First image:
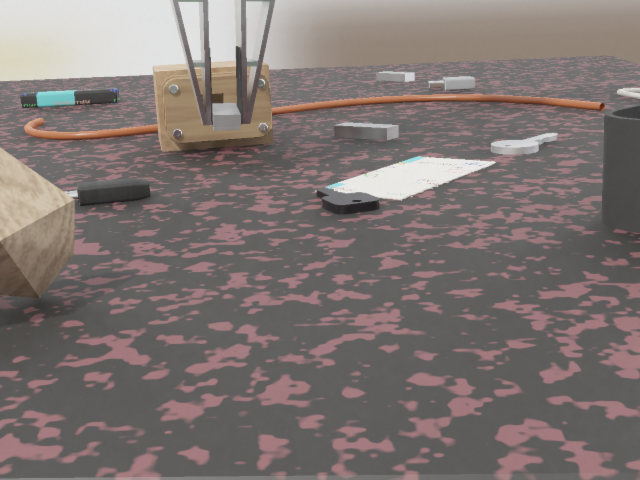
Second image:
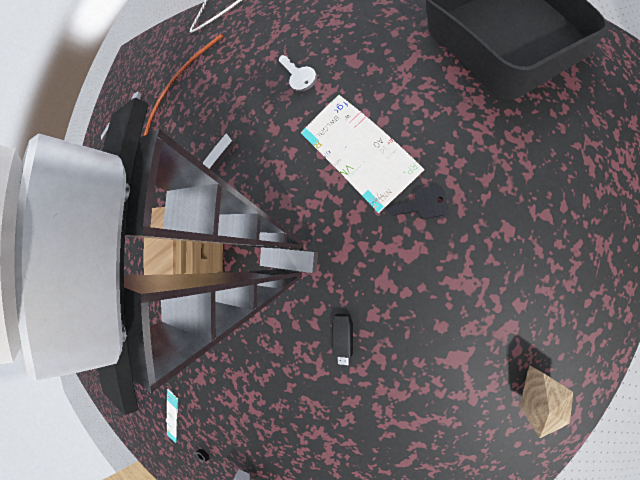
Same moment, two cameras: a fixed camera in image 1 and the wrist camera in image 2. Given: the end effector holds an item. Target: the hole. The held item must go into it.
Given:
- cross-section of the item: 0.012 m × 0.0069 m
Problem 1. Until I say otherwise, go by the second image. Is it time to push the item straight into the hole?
Not yet. Tilt the item's tail end 2.6° up in the image and 2.3° towards the camera, pivoting on its tip. Turn it 2.4° counterclockwise, as seen from its tail end. Move the item 1.0 mm away from the camera. Then guide it straight in.

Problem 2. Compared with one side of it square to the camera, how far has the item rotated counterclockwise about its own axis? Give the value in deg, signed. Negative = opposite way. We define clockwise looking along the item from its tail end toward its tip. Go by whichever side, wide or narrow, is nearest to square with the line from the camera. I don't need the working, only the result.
3.6
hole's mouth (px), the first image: [212, 100]
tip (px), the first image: [222, 110]
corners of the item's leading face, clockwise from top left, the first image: [209, 103], [235, 103], [235, 117], [210, 117]
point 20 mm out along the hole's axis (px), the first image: [215, 104]
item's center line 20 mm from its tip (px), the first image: [225, 117]
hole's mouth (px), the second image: [204, 251]
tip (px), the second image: [263, 256]
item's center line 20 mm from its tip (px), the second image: [290, 259]
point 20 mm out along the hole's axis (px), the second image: [223, 252]
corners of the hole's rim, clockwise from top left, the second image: [201, 243], [207, 243], [207, 259], [201, 259]
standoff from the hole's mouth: 56.5 mm
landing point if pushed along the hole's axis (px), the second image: [203, 251]
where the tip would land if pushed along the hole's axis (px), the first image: [212, 98]
